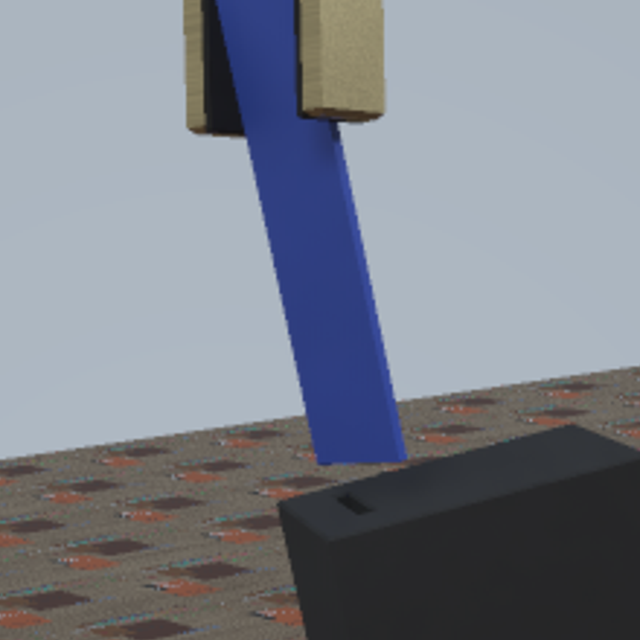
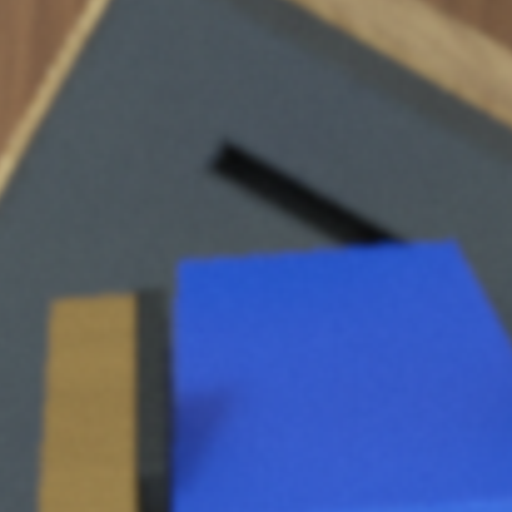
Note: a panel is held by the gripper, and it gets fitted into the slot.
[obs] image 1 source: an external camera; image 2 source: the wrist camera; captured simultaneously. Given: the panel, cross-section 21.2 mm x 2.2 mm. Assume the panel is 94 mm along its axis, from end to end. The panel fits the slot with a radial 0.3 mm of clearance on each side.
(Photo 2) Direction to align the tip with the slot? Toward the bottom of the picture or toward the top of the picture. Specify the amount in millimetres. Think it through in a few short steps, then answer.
Tip at x=317, y=265, slot at x=338, y=223
Gap along the axis ≈ 7.2 mm
Pushed straight in, it lands at x=313, y=252
Its miss has a component of 29.1 px toward the bottom of the picture
Scale that way ≈ 12.55 px/mm
Offset = 29.1 / 12.55 = 2.3 mm
=> up, 2.3 mm

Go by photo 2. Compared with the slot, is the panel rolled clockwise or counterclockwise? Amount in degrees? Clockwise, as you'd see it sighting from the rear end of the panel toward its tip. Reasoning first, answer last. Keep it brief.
Across its tip, its midline runs from x=179, y=276 to x=454, y=255
Matched to the slot, that would run from x=196, y=198 to x=436, y=332
So it's rolled about 34° counterclockwise
=> counterclockwise, 34°

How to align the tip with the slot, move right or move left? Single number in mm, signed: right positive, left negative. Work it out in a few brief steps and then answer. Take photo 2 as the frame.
Tip at x=317, y=265, slot at x=338, y=223
Gap along the axis ≈ 7.2 mm
Pushed straight in, it lands at x=313, y=252
Its miss has a component of 25.1 px left
Scale that way ≈ 12.65 px/mm
Offset = 25.1 / 12.65 = 2.0 mm
=> 2.0
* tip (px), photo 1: x=361, y=462
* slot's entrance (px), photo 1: x=353, y=502
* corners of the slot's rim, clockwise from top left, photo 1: x=333, y=495, x=347, y=492, x=375, y=510, x=360, y=514
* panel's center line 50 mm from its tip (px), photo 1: x=305, y=197
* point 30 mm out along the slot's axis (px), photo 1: x=320, y=347
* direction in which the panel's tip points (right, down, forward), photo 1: [0.22, 0.93, 0.28]
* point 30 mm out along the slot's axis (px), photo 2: x=356, y=279
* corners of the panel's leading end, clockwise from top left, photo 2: x=178, y=262, x=453, y=241, x=455, y=269, x=180, y=290
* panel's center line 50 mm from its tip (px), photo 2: x=346, y=378
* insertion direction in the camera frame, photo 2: [-0.06, -0.17, 0.98]
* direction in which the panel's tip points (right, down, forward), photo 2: [-0.06, -0.17, 0.98]
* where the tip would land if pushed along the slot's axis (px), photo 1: x=369, y=499
